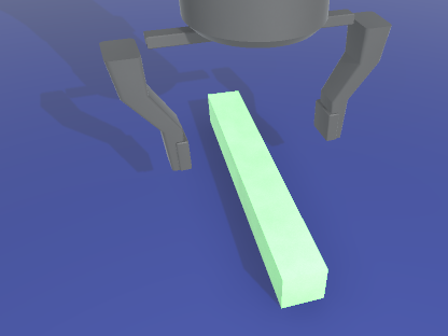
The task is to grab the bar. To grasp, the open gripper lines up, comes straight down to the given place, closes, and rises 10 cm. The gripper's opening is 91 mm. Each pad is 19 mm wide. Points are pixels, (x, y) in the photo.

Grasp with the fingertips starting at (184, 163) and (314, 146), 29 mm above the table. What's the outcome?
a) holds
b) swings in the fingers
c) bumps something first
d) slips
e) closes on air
e
